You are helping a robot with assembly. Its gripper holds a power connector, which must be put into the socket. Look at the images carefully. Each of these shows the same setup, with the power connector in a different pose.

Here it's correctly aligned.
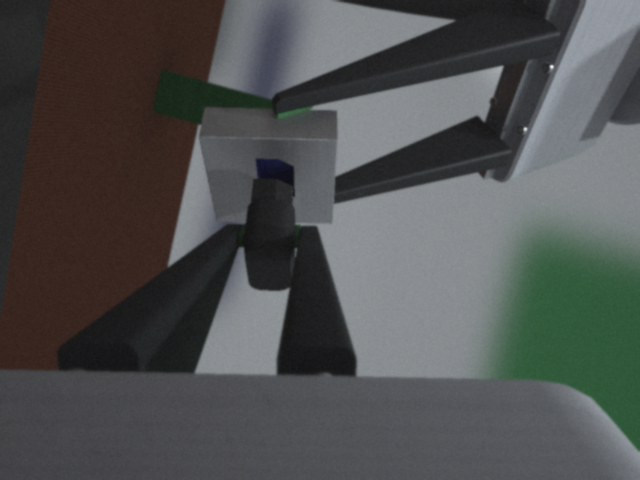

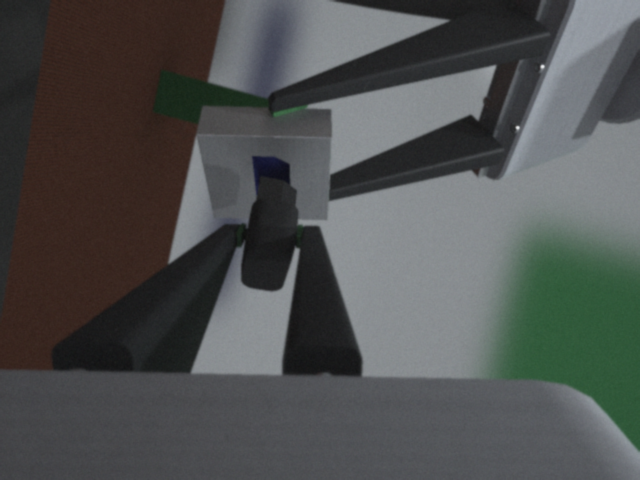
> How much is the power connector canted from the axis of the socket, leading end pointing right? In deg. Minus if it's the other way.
2
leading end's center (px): [274, 201]
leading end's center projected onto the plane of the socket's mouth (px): [276, 174]

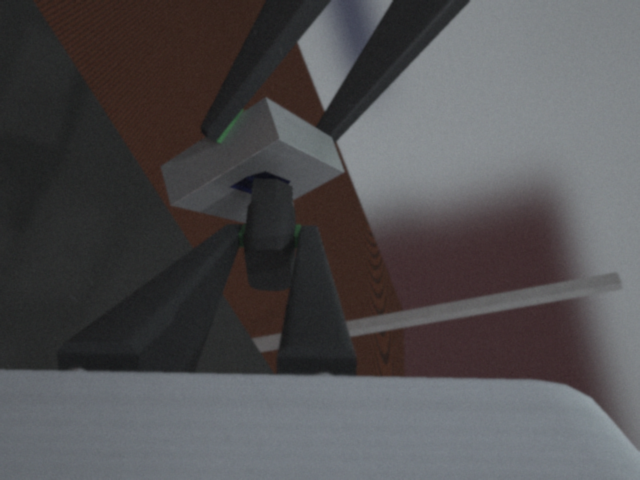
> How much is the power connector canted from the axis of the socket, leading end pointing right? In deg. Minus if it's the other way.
17
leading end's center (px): [274, 200]
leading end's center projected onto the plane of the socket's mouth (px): [270, 186]

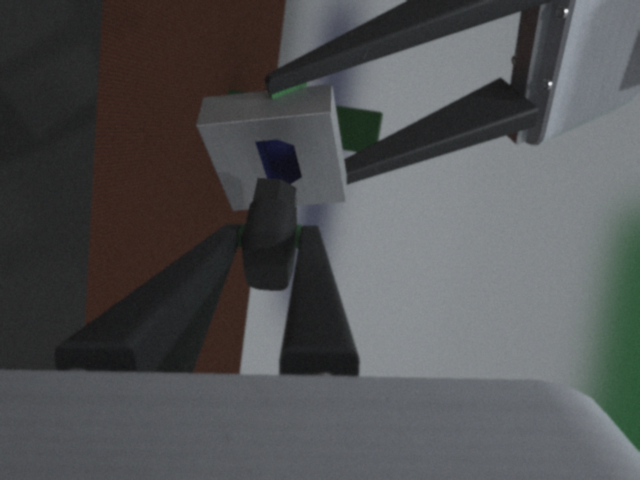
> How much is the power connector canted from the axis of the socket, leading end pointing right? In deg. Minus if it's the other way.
3
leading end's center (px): [278, 201]
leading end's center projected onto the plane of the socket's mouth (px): [281, 171]

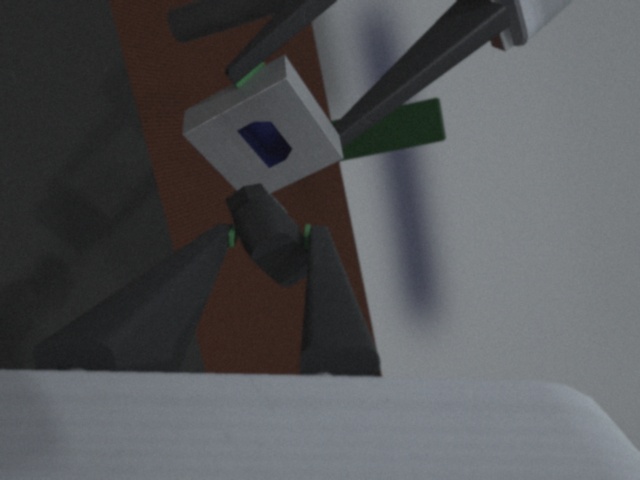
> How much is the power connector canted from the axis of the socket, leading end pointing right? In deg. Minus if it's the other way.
-15
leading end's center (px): [258, 207]
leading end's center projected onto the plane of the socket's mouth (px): [256, 149]

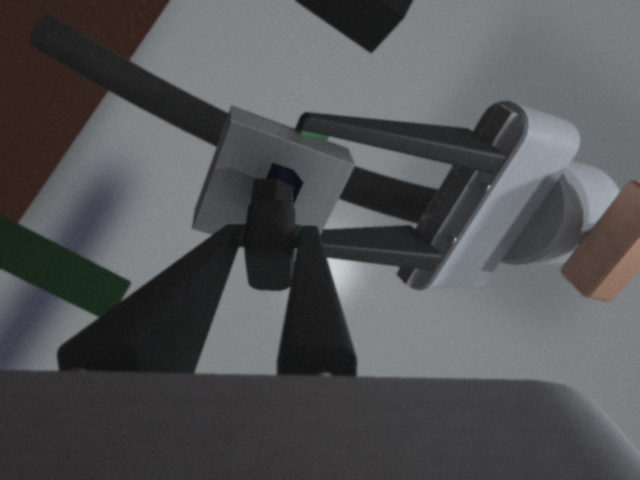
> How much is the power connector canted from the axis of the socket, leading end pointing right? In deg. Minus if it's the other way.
9
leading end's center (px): [274, 200]
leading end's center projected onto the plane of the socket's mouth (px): [273, 194]

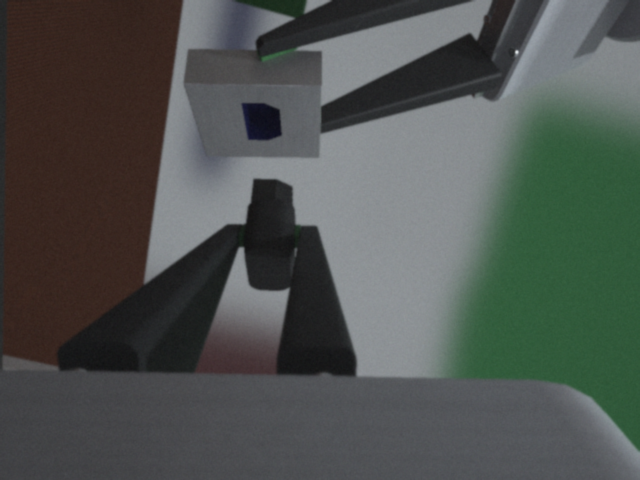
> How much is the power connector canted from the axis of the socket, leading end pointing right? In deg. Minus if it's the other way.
2
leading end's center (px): [274, 200]
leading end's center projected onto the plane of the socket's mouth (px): [277, 129]

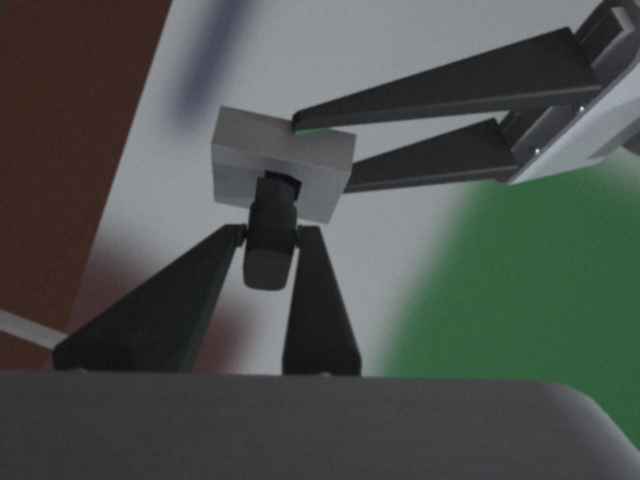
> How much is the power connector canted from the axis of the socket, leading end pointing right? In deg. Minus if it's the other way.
-5
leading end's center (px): [273, 200]
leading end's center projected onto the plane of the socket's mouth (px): [276, 186]
